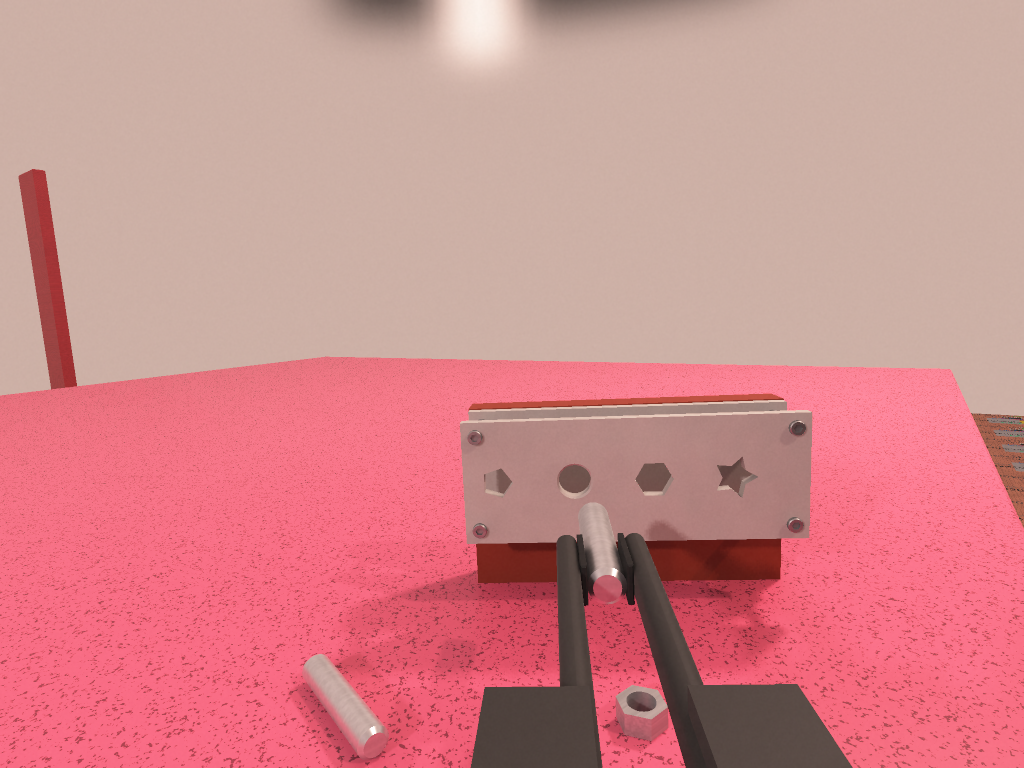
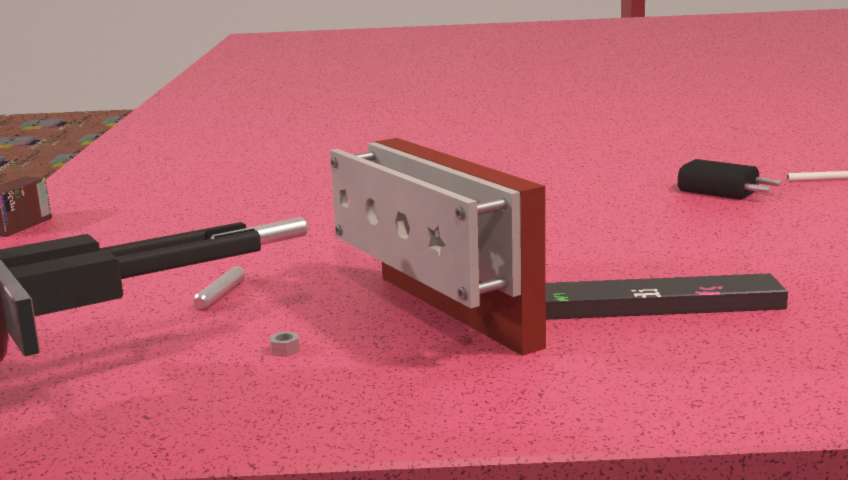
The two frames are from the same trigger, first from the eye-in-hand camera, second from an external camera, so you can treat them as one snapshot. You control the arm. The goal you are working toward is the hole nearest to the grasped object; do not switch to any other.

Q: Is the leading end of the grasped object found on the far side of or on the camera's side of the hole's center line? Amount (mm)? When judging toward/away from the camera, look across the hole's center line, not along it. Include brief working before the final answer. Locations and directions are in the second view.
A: The second view: tip at (304, 226), hole at (371, 211)
The first view: tip at (592, 515), hole at (575, 481)
Let g be the gap along the axis, d the offset away from the second view's camera, and s the offset downward in the second view
s ≈ 0.2 mm
In the second view it looks 32.3 mm out along the axis: 0.89 g + 0.45 d = 32.3
In the first view it looks 4.0 mm across the axis (right is positive): -0.98 d + 0.21 s = 4.0
Solving: g = 38.3 mm, d = -4.0 mm
So: camera's side, 4.0 mm

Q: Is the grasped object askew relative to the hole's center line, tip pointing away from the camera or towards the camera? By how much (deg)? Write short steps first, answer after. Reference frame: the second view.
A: Tip at (304, 226)
20 mm back along its center line: (265, 234)
If it were straight, that would be at (265, 234)
The difference has a component of 0.0 px away from the camera
At about 0.79 px/mm, that's 0.0 / 0.79 = 0.0 mm
Its back end leans asin(0.0 / 20) = 0° that way
So: 0°

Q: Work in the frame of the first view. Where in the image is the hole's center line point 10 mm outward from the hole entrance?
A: (576, 489)

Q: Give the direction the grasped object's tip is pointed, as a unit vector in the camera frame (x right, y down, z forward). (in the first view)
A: [0.06, -0.14, 0.99]

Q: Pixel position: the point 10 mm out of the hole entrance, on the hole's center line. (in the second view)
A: (354, 215)

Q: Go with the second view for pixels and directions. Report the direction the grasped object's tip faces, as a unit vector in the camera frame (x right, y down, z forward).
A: [0.85, -0.20, 0.49]

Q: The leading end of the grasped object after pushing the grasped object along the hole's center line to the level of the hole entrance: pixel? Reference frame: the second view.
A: (375, 211)

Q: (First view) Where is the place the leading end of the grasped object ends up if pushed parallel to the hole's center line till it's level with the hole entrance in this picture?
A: (585, 478)

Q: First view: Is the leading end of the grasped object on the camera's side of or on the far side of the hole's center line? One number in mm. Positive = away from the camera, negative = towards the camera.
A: -0.6

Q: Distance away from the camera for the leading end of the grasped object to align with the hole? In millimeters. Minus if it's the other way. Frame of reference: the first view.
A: 0.6
